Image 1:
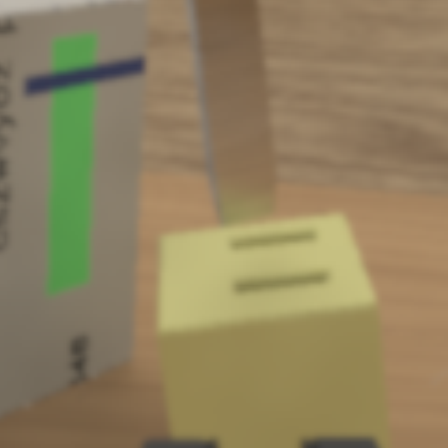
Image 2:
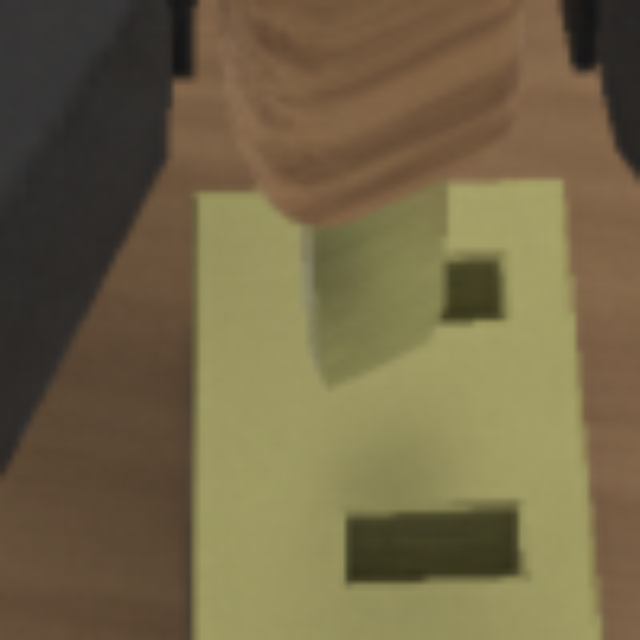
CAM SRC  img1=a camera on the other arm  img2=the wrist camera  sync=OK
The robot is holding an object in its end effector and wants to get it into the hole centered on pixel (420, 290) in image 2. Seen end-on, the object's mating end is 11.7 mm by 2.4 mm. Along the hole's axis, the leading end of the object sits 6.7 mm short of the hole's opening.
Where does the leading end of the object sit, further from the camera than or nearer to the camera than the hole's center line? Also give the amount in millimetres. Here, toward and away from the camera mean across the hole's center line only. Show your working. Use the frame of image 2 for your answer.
Image 2: tip at x=376, y=360, hole at x=420, y=290
Image 1: tip at x=248, y=220, hole at x=273, y=238
Let g be the gap along the axis, d the offset away from image 2's camera, and s the offset to the right in image 2
s ≈ -3.9 mm
In image 2 it looks -6.0 mm out along the axis: 0.37 g + 0.93 d + 0.02 s = -6.0
In image 1 it looks 3.6 mm out along the axis: 0.95 g + 0.31 d - 0.01 s = 3.6
Solving: g = 6.7 mm, d = -9.0 mm
Answer: 9.0 mm nearer
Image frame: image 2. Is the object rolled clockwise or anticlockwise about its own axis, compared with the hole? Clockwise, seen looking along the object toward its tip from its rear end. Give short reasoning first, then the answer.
Across its tip, its midline runs from x=325, y=385 to x=426, y=336
Matched to the hole, that would run from x=319, y=363 to x=432, y=358
So it's rolled about 24° anticlockwise
Answer: Anticlockwise
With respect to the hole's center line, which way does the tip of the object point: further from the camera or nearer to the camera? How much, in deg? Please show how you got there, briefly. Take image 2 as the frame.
If it were straight, the object would be seen about 20° from end-on
It's seen about 20° from end-on
Its rear end leans 20 - 20 = 0°
Answer: 0°
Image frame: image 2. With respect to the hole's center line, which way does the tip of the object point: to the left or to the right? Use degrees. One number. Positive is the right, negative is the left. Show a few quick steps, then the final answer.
Tip at x=376, y=360
50 mm back along its center line: x=373, y=112
If it were straight, that would be at x=373, y=112
The difference has a component of 0.0 px to the left
At about 13.67 px/mm, that's 0.0 / 13.67 = 0.0 mm
Its rear end leans asin(0.0 / 50) = 0° that way
Answer: 0
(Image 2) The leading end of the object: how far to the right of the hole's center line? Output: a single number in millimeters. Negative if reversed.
-3.9
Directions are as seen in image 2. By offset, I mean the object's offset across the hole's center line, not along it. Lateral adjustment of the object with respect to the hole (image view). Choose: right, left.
Right
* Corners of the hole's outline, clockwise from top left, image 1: x=231, y=238, x=313, y=228, x=316, y=238, x=232, y=248
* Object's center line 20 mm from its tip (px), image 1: x=235, y=107
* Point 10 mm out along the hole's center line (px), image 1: x=267, y=185
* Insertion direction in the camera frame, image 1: [0.11, 0.93, 0.35]
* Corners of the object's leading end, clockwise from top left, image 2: x=322, y=379, x=423, y=330, x=429, y=342, x=327, y=391
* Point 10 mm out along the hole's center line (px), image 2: x=420, y=246
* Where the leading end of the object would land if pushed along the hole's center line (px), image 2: x=376, y=388
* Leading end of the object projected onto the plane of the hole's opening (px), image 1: x=252, y=257
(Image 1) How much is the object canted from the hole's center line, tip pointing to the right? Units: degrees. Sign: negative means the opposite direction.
0
